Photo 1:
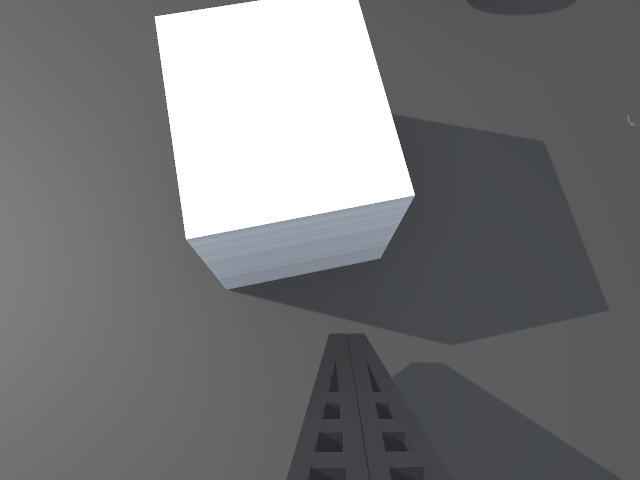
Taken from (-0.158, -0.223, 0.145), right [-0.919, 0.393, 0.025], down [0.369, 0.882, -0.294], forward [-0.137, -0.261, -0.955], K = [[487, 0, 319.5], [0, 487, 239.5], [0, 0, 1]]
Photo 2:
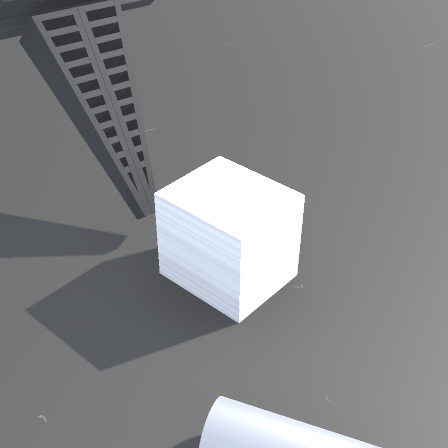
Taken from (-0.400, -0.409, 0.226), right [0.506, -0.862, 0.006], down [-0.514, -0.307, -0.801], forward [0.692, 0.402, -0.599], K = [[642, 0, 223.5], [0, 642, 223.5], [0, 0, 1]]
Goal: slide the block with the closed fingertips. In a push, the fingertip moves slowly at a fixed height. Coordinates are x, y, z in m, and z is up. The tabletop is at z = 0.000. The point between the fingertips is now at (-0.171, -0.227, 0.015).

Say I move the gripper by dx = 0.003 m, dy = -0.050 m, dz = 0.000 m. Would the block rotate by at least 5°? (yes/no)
yes

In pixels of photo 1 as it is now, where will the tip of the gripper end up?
(264, 194)

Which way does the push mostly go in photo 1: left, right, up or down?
up

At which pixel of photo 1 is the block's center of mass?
(283, 154)

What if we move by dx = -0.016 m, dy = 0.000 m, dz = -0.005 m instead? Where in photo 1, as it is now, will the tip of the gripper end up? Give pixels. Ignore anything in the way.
(398, 331)

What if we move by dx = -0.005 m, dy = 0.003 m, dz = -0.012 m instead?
(362, 361)
